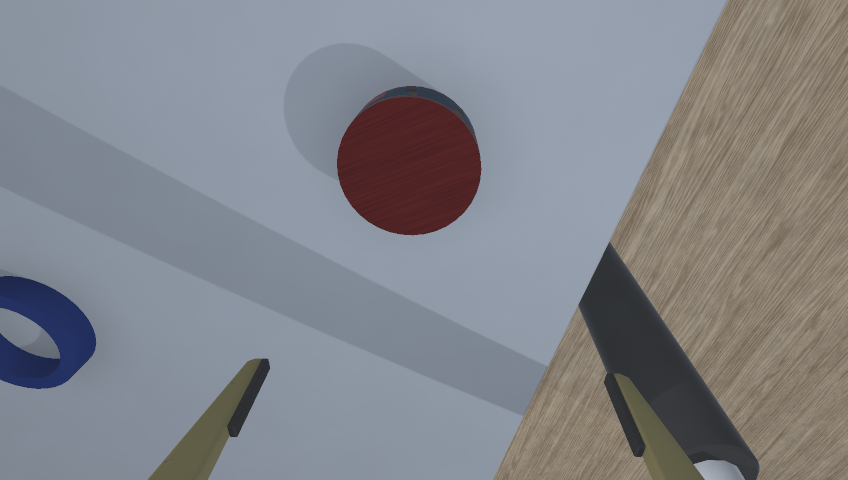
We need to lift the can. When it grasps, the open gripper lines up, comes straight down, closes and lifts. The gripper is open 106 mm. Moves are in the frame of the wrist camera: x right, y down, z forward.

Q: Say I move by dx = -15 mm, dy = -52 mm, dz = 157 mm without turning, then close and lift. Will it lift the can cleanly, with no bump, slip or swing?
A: No.

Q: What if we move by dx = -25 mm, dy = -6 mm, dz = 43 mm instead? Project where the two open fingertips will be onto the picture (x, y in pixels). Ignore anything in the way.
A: (245, 319) and (500, 329)

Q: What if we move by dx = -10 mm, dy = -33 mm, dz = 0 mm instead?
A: (239, 260) and (573, 272)
